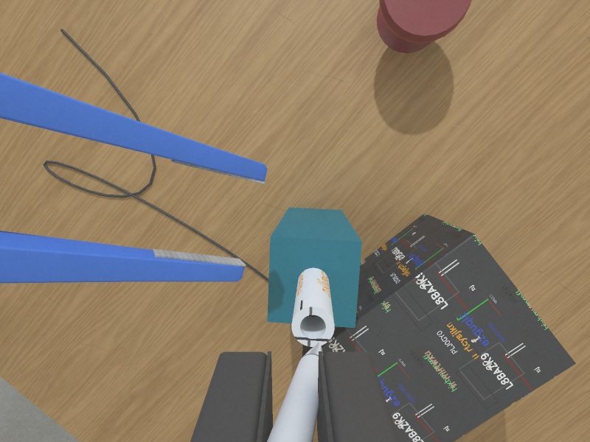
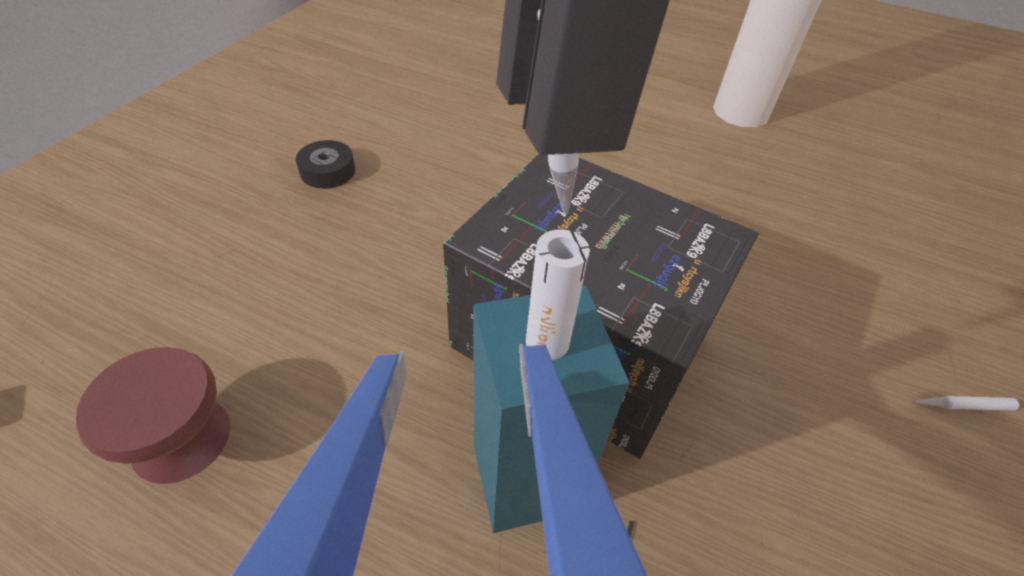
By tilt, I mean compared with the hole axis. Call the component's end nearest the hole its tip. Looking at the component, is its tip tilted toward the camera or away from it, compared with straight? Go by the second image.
away

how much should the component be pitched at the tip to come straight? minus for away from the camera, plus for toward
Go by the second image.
+11°

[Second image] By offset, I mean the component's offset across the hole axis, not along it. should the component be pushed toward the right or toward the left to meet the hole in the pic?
toward the right

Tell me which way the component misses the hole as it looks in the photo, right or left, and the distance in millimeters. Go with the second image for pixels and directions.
Left, 0.8 millimeters

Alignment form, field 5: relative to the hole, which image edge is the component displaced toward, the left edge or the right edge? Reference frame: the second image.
Left edge

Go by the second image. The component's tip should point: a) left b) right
a

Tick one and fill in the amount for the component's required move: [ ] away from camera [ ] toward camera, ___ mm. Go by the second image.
Toward camera, 1.6 mm

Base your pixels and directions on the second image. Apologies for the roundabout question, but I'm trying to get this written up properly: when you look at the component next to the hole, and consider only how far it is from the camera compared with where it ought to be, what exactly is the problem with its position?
It's too far from the camera

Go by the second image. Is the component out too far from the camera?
Yes
